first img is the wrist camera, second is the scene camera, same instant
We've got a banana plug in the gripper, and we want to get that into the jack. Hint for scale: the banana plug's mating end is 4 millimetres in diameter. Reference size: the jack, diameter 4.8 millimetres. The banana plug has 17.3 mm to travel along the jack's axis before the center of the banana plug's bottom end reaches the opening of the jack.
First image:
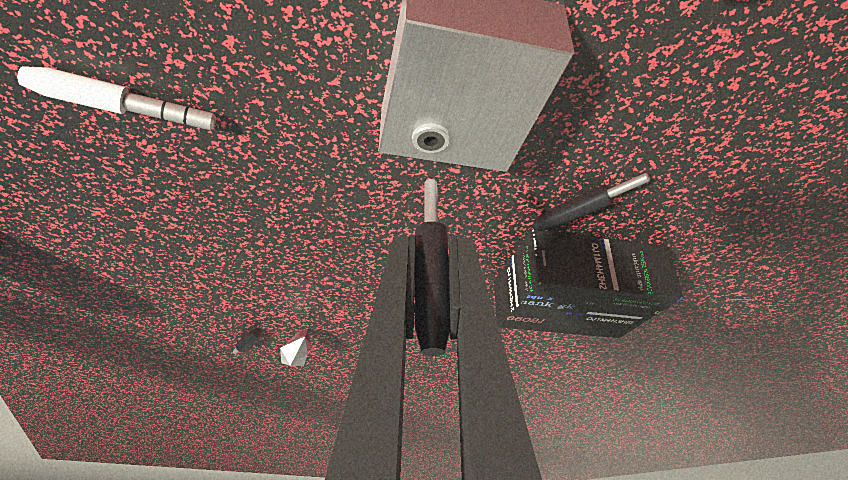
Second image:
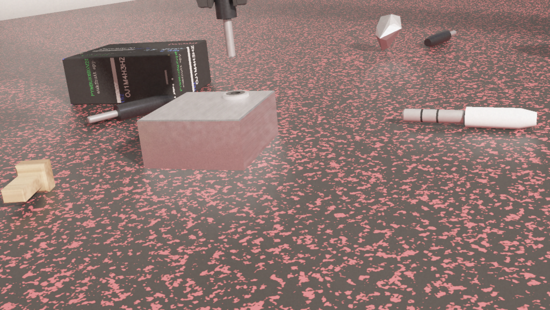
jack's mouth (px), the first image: [430, 141]
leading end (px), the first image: [430, 181]
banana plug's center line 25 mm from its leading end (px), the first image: [431, 250]
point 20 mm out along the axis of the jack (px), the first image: [430, 189]
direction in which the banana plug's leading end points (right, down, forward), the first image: [0.00, -0.86, 0.51]
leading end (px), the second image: [231, 56]
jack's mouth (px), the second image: [235, 92]
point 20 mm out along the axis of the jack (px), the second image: [231, 50]
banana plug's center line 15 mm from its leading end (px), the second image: [227, 24]
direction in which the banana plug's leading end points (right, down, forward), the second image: [0.10, 0.94, 0.32]
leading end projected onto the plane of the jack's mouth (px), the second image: [235, 93]
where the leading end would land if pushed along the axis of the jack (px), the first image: [430, 139]
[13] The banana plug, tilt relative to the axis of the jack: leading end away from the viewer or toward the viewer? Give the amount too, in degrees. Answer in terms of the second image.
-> 0°
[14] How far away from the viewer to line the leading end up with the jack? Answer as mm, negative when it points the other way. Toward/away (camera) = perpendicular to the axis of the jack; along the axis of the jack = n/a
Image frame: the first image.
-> 1
